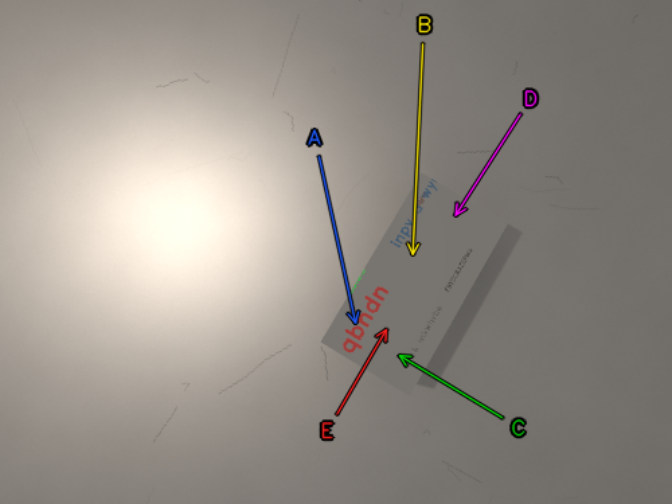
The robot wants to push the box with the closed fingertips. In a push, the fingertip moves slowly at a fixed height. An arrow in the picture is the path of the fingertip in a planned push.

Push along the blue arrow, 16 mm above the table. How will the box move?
It slides, and turns counterclockwise by about 20° (seen from above).
